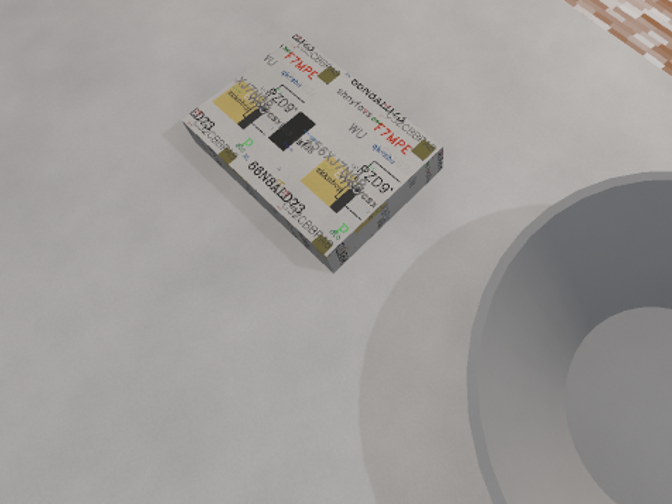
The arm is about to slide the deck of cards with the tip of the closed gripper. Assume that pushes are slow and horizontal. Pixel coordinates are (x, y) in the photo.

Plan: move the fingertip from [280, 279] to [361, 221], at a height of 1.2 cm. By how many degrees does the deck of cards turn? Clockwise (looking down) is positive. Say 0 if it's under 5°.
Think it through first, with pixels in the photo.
In the photo, it goes mostly right.
The center of mass is at [313, 144].
The push's line passes below the center of mass.
Pushing right, below the center of mass, turns it counterclockwise.
Answer: -23
